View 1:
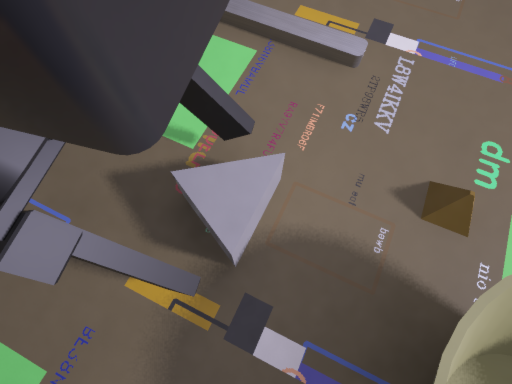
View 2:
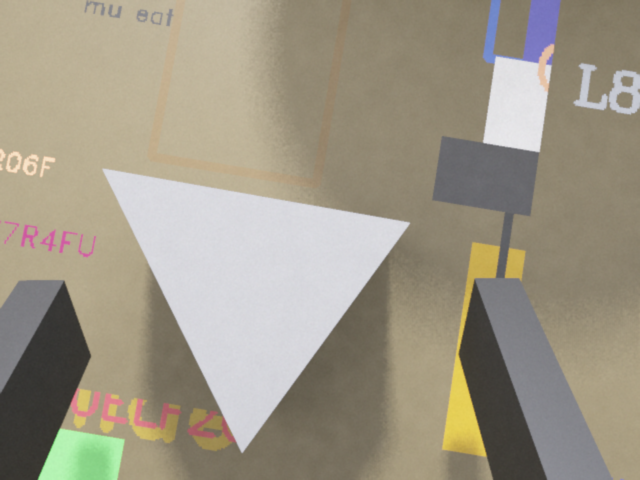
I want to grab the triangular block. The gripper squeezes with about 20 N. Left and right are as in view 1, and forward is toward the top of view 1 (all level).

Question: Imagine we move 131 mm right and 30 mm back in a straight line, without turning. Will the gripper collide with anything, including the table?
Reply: Yes.
